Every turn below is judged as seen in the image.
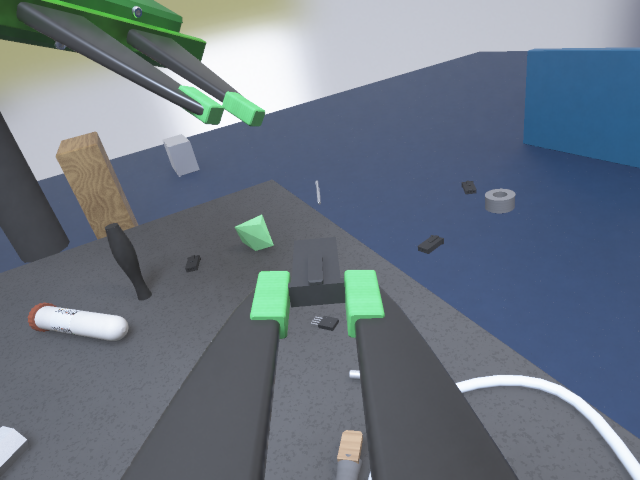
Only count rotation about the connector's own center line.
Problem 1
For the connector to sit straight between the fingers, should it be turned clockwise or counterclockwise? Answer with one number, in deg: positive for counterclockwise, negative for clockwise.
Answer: -4
